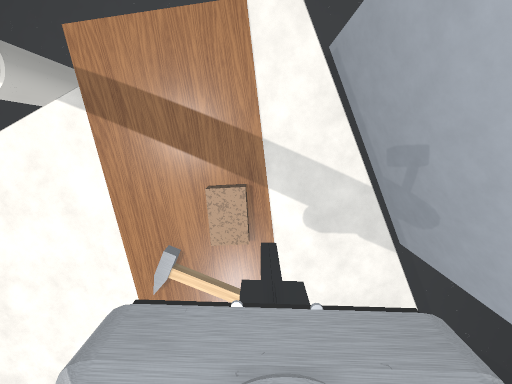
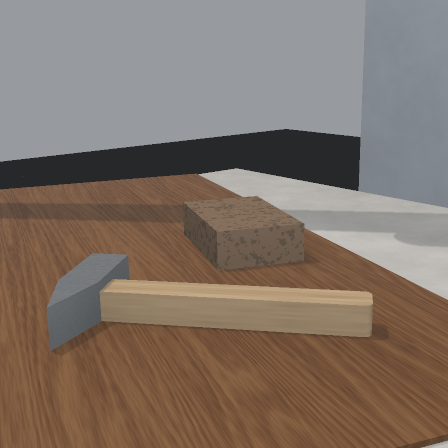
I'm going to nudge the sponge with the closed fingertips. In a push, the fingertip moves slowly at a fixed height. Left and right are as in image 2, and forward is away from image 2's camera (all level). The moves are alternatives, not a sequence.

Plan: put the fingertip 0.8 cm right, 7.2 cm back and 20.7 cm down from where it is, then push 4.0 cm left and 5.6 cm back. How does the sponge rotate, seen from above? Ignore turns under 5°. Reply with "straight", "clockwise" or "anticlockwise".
clockwise

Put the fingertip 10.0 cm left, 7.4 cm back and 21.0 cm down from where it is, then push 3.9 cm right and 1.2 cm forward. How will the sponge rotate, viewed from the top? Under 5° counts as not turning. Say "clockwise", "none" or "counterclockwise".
none

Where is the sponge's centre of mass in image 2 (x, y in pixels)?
(239, 229)

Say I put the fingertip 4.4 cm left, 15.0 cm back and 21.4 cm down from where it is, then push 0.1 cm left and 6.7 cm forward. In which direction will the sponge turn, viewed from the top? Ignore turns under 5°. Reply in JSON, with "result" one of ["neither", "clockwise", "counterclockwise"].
{"result": "neither"}
